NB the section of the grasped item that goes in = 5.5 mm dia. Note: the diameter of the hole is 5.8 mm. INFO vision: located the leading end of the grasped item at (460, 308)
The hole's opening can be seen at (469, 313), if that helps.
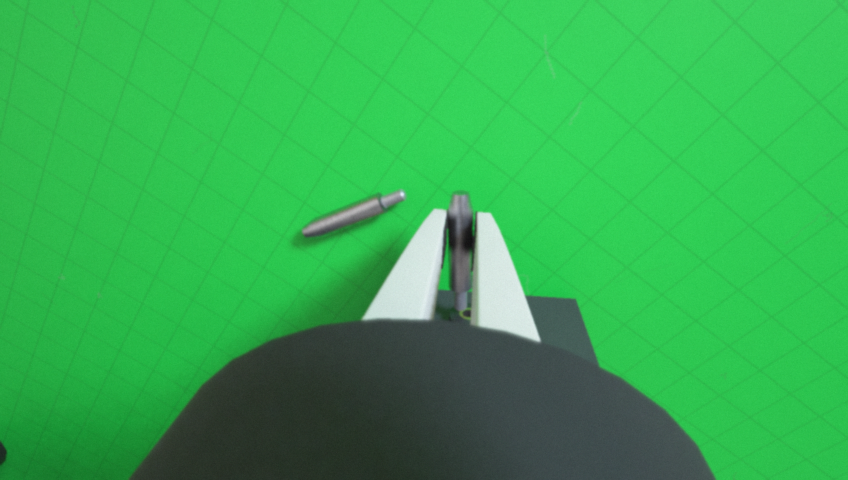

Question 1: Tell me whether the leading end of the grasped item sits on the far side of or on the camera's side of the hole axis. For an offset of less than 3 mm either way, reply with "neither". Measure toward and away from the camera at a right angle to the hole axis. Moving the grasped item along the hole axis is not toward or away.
neither

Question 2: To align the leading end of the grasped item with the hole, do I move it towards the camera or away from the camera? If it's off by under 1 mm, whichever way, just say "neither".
neither

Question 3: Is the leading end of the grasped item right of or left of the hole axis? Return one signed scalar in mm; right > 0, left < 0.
-3.9

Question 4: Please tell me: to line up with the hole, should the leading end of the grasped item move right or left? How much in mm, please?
3.9 mm right

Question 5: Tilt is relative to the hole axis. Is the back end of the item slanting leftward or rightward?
It slants leftward.

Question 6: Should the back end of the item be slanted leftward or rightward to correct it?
It should be slanted rightward.

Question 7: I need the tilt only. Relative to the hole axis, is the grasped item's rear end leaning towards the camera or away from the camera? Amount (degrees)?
1° away
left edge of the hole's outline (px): (462, 313)
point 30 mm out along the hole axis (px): (472, 251)
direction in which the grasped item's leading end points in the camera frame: [0.03, 0.91, 0.42]
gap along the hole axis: 2.2 mm
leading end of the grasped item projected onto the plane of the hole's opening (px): (460, 312)
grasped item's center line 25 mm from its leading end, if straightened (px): (462, 256)
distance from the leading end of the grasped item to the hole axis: 3.9 mm
